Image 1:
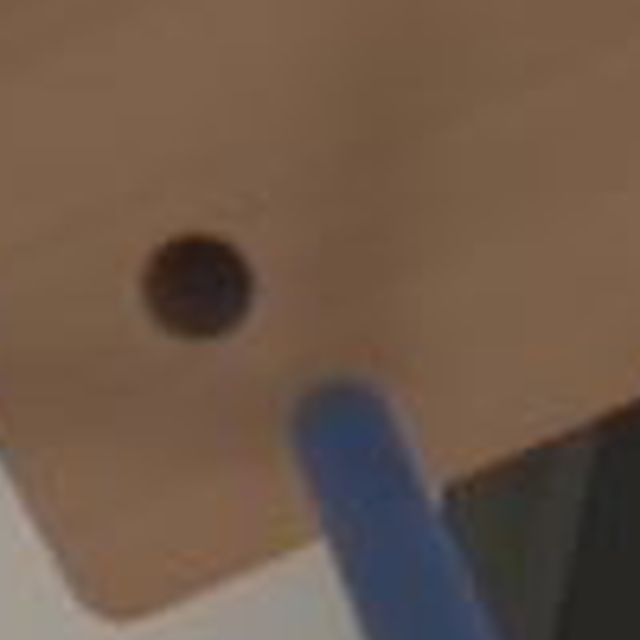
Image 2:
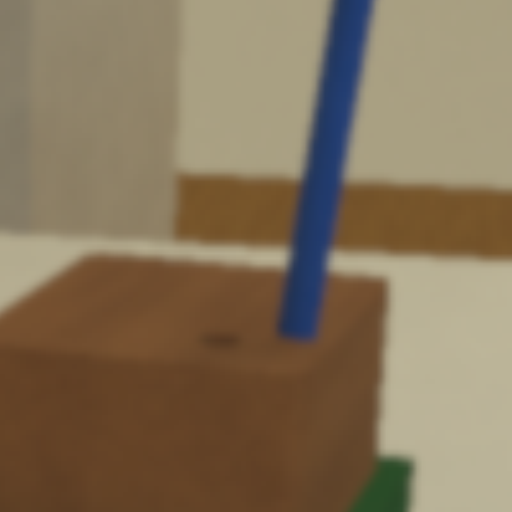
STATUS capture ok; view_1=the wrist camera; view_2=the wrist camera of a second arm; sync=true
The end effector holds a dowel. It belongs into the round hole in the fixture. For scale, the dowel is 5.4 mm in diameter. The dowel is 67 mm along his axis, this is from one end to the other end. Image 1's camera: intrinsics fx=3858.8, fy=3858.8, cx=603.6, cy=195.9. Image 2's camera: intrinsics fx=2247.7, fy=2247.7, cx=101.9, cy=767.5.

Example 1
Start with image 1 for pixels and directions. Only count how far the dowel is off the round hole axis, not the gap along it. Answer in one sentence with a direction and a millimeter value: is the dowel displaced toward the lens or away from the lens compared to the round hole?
It is displaced 6 mm away from the lens.

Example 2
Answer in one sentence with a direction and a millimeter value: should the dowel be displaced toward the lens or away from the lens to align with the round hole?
It should be displaced 6 mm toward the lens.

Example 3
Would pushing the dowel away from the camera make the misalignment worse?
Yes

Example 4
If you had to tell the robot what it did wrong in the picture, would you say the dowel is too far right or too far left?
I'd say it's too far right.

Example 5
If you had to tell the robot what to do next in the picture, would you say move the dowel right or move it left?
I'd say move it left.

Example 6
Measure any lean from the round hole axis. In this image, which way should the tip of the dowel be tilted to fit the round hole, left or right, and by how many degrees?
Right, 10 degrees
